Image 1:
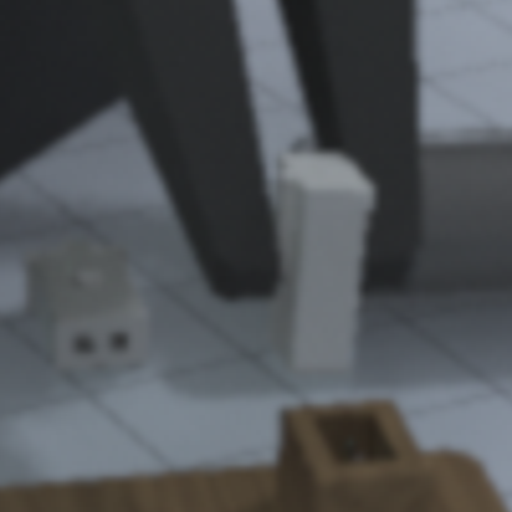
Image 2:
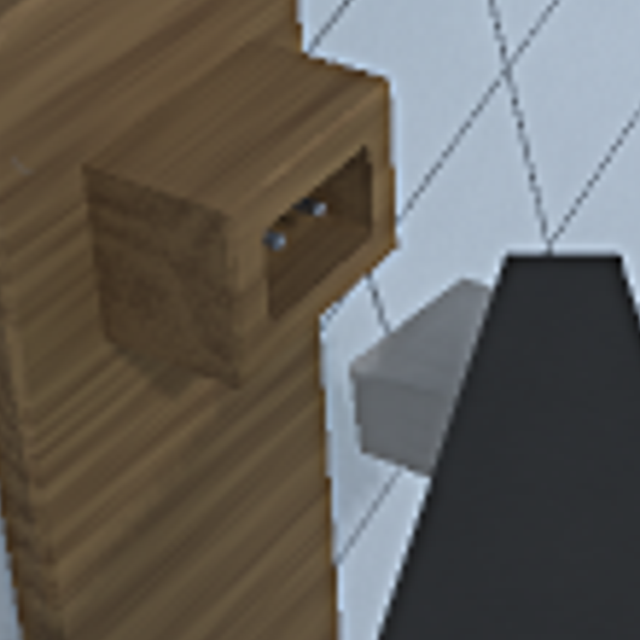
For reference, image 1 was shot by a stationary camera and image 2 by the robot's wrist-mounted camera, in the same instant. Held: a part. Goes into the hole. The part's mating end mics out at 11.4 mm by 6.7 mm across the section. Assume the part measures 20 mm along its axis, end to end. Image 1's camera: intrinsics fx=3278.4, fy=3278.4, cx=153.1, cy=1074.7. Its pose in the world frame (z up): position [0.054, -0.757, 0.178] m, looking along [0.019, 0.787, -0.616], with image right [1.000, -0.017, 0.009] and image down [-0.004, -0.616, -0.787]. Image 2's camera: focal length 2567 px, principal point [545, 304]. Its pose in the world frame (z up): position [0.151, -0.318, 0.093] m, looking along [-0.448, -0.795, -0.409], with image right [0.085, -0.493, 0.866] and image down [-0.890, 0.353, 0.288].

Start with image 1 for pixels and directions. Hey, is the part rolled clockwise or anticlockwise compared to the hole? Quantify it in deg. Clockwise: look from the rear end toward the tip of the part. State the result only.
0°
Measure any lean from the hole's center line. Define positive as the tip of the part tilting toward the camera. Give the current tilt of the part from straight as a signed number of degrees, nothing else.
7
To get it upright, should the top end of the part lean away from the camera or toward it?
toward
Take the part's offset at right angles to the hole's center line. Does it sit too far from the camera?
Yes.
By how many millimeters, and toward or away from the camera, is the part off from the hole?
1.8 mm away from the camera.
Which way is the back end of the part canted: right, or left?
It's canted right.
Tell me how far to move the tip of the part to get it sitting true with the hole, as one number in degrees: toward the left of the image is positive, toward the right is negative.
-3°
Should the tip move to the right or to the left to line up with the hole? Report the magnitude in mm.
right, 5.5 mm
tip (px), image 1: [308, 356]
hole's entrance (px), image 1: [355, 437]
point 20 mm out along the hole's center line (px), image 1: [364, 262]
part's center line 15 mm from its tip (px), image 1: [321, 217]
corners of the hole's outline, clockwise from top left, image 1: [312, 415], [373, 410], [400, 460], [337, 465]
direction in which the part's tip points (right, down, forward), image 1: [-0.07, 0.85, 0.52]
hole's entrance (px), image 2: [320, 233]
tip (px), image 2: [411, 362]
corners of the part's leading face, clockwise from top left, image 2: [344, 362], [463, 272], [473, 362], [357, 455]
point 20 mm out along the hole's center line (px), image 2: [605, 328]
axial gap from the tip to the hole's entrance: 8.4 mm
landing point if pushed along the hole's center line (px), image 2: [296, 322]
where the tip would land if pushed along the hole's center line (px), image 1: [305, 428]
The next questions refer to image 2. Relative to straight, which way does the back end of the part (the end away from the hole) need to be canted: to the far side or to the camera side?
Far side
